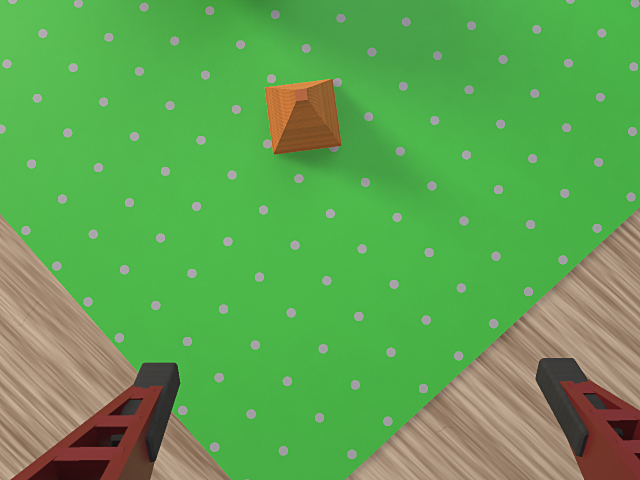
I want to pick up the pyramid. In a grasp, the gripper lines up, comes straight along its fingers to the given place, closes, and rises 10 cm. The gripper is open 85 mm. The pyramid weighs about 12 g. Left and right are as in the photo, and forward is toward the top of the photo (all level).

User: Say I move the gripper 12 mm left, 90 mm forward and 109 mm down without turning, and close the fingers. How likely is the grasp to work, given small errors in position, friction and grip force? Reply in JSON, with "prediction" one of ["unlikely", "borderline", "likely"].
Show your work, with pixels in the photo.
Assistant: Open fingertips: (216, 123) and (405, 122)
Their height above the table: 11 mm
Way in: clear.
The fingers overlap it by 8 mm from their tips.
Width at the pads: 23 mm
Once gripped, the pads press on it about 25° from head-on.
Weight: about 12 g
Center of mass: (302, 110)
The pads can hold that.
Answer: {"prediction": "likely"}

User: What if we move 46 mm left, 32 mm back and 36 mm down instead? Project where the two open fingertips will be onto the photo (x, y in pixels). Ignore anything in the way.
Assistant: (52, 459) and (336, 456)

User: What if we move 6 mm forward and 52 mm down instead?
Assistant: (218, 325) and (473, 322)

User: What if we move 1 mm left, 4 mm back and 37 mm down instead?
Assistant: (205, 362) and (483, 359)

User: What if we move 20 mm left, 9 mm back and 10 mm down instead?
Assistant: (109, 400) and (443, 396)
